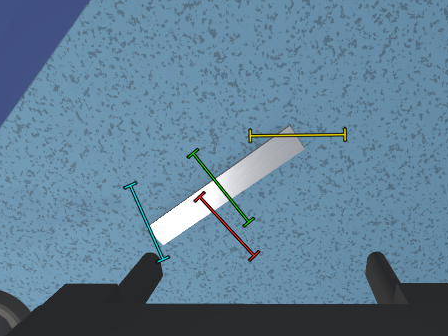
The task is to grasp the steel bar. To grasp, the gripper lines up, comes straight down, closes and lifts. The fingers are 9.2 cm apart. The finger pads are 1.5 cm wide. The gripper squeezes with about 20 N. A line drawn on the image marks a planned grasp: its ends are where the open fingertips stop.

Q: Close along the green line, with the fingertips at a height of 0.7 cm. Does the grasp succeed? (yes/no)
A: yes
